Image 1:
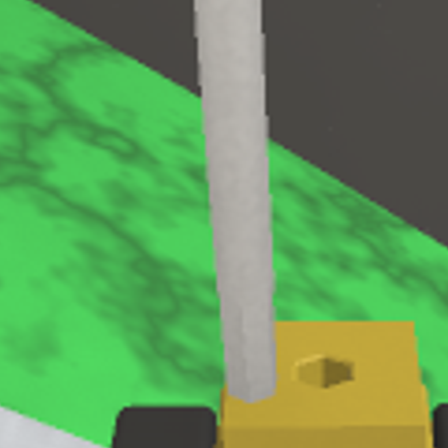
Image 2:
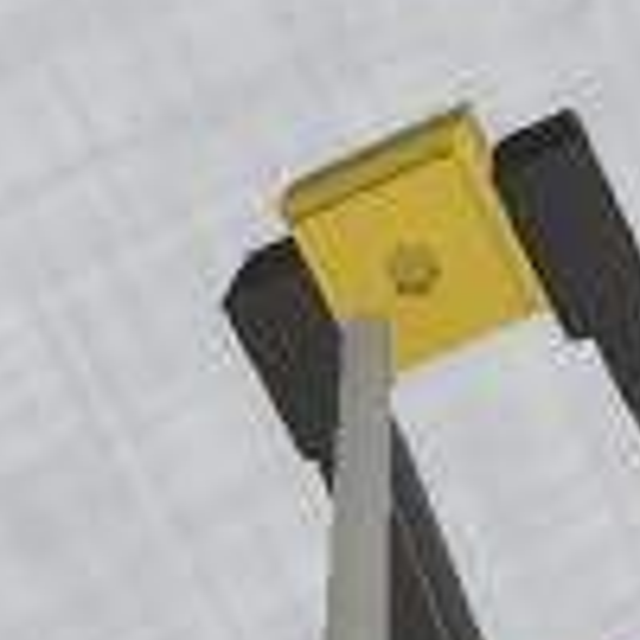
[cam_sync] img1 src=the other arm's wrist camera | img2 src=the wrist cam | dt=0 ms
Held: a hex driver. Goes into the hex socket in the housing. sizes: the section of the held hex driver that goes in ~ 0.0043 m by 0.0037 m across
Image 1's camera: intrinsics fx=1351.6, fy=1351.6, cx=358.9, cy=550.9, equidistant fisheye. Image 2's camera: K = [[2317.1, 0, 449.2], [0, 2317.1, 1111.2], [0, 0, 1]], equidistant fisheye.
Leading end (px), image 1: (252, 388)
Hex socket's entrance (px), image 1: (323, 370)
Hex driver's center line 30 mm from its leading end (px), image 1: (230, 54)
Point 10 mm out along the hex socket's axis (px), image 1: (322, 262)
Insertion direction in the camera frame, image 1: [-0.01, 0.77, 0.64]
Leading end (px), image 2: (368, 330)
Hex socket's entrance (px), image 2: (409, 271)
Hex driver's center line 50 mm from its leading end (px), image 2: (357, 586)
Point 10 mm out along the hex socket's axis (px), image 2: (402, 294)
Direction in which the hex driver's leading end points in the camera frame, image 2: [-0.01, -0.65, 0.76]
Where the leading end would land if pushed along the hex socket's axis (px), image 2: (368, 329)
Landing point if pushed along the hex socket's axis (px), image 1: (253, 392)
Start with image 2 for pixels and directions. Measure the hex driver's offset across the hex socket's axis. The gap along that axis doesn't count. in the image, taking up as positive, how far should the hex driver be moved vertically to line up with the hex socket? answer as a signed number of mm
+5.4 mm
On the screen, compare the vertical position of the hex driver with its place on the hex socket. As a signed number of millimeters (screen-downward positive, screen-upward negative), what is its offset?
+5.4 mm
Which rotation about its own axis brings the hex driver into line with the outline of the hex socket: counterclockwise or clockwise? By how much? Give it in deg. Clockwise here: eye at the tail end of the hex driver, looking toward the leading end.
Counterclockwise, 6°
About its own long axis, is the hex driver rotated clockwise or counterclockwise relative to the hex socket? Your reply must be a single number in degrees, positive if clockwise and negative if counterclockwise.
6
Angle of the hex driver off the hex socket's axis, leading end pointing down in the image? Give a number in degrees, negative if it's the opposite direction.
-9
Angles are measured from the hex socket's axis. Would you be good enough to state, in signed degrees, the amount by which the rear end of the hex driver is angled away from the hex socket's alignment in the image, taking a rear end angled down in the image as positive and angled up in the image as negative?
+9°
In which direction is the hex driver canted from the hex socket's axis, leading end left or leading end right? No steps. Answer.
Left
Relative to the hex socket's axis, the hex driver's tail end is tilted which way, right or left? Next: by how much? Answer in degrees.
Right, 3°
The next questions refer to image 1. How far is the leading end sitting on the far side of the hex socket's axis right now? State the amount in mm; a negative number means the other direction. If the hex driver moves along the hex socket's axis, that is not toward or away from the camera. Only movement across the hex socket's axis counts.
-3.1
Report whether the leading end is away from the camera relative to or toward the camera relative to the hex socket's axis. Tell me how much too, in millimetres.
Toward, 3.1 mm
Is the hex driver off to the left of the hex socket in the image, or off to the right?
It's off to the left.
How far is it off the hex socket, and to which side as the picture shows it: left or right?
5.8 mm to the left
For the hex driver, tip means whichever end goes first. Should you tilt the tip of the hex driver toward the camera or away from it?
toward
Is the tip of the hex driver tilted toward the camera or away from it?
away
